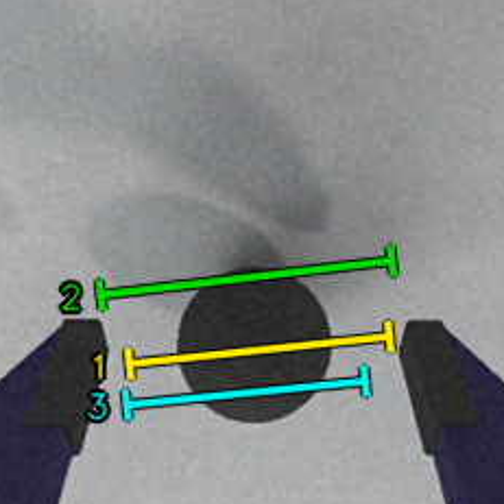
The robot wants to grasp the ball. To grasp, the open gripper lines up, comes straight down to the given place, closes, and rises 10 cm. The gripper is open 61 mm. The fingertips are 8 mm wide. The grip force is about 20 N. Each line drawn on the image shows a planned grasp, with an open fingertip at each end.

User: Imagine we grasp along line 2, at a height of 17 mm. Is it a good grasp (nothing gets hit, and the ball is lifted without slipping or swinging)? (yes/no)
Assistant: no
